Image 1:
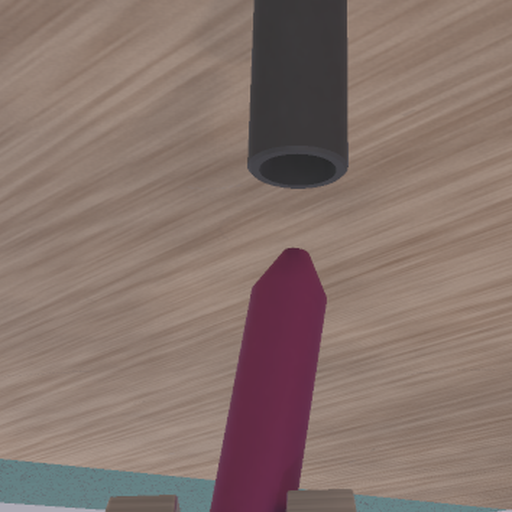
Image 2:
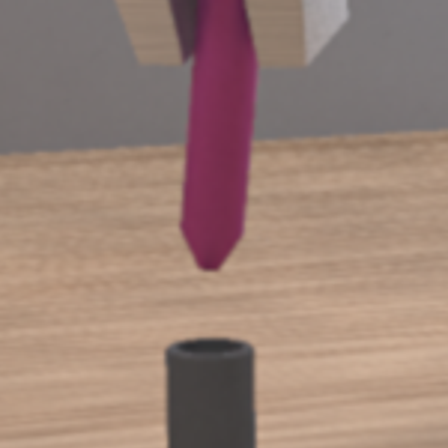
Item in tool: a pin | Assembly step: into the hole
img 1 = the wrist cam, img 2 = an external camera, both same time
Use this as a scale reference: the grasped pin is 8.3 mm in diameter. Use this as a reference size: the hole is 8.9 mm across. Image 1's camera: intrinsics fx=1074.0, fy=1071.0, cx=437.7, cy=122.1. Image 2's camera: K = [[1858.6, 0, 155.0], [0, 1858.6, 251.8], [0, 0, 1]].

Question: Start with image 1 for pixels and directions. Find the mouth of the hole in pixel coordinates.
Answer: [298, 170]

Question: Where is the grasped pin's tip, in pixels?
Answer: [296, 253]

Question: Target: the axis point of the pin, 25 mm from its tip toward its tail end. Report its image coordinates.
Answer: [257, 481]

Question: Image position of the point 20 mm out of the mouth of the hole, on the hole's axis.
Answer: [295, 338]

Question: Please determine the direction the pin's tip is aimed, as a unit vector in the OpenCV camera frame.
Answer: [0.09, -0.86, 0.50]

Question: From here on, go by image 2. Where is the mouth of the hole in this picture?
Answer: [209, 346]

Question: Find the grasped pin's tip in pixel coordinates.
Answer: [208, 268]

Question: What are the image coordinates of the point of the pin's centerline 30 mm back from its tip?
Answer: [227, 37]

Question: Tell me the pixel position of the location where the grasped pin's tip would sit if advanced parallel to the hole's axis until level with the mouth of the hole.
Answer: [210, 346]

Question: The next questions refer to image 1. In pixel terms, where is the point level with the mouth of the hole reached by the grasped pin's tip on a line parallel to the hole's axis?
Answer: [297, 170]

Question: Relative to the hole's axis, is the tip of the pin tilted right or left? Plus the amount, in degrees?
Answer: right, 8 degrees

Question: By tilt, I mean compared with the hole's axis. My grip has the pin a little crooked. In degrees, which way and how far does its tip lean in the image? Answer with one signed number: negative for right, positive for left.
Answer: -8°

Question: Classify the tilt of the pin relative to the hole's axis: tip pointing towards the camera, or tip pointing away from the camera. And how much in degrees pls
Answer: away, 3 degrees

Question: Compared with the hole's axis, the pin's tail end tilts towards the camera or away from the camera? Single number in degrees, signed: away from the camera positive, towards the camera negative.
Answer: -3

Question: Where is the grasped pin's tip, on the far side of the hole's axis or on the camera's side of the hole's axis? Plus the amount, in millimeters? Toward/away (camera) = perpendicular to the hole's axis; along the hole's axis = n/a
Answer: far side, 0.1 mm

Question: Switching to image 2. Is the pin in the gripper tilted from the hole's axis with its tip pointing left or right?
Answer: left
